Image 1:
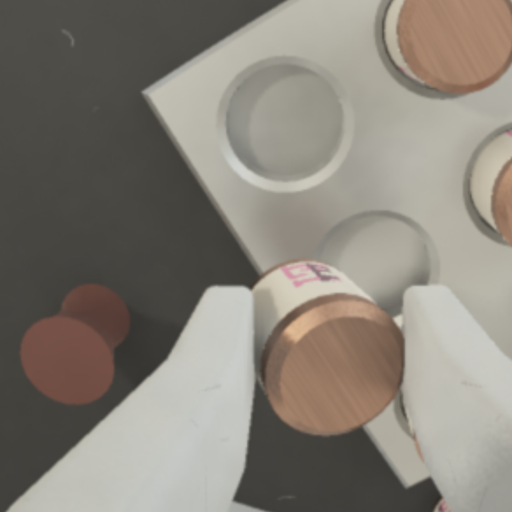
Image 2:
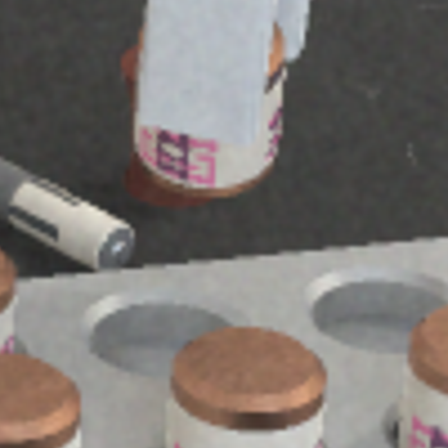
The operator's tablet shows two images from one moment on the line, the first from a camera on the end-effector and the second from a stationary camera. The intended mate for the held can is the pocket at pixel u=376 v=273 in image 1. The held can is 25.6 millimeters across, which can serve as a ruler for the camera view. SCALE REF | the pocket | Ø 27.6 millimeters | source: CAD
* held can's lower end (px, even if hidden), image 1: x=296, y=315
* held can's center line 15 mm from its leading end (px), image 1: x=318, y=344
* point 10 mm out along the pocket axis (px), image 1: x=381, y=288
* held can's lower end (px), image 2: x=205, y=156
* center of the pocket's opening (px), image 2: x=168, y=332
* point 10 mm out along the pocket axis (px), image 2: x=171, y=284
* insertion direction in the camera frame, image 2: [-0.06, 0.86, 0.52]
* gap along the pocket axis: 26.0 mm
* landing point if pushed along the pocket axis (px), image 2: x=195, y=281
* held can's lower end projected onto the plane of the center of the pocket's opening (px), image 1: x=296, y=272
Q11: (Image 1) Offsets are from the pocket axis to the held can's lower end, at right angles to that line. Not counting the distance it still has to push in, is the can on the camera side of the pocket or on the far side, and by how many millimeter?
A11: On the camera side, 3.7 mm.
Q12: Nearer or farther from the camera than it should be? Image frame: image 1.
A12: nearer
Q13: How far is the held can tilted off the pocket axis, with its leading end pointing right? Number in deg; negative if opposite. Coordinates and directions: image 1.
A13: -15
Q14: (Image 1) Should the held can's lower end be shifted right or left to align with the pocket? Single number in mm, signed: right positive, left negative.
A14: 18.9
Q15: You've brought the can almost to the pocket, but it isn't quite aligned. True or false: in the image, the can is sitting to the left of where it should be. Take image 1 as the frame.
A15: True
